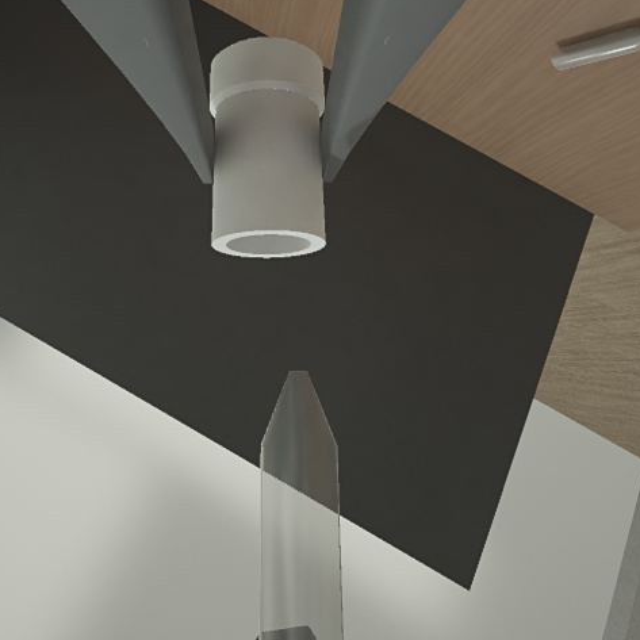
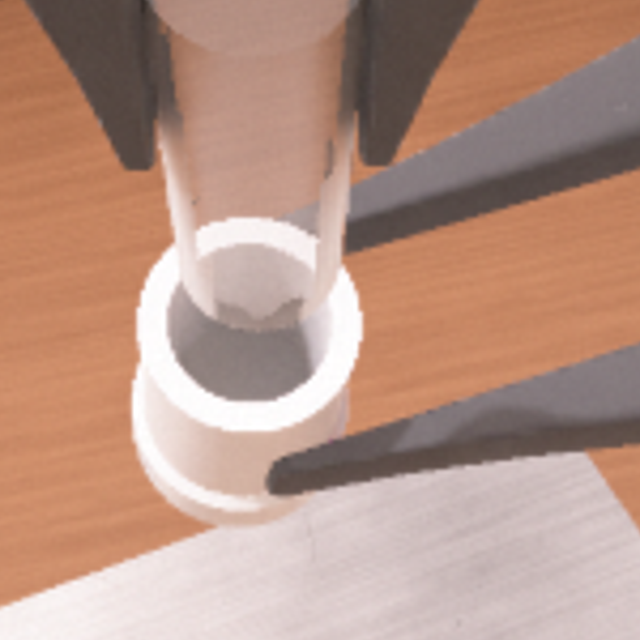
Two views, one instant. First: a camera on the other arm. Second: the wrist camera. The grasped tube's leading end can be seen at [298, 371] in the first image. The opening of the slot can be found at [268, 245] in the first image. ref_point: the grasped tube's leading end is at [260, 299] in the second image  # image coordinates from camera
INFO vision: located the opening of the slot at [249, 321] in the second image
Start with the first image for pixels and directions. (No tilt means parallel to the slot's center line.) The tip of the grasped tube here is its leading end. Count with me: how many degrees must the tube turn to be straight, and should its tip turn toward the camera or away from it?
2.5 degrees, away from the camera.
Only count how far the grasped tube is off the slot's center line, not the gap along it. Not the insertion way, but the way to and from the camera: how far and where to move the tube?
2 mm closer to the camera
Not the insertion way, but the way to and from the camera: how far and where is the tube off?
2 mm too far from the camera
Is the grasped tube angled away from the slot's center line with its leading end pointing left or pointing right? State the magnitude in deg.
Right, 0.9 degrees
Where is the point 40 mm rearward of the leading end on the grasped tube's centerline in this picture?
[300, 594]
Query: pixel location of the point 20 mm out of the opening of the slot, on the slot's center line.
[269, 335]
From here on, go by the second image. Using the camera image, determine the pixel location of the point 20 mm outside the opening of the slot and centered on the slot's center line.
[256, 264]
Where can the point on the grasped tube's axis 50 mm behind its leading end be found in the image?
[256, 94]
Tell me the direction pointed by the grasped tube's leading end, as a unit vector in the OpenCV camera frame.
[0.01, 0.43, 0.90]
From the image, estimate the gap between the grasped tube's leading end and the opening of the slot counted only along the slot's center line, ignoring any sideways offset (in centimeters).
2.7 cm
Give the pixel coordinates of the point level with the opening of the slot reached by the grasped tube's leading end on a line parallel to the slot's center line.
[250, 374]
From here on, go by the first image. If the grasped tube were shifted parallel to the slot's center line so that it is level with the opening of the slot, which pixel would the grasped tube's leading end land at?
[294, 246]
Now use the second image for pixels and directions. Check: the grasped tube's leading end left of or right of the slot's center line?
Right
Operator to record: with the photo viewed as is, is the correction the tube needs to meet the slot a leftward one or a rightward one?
Leftward
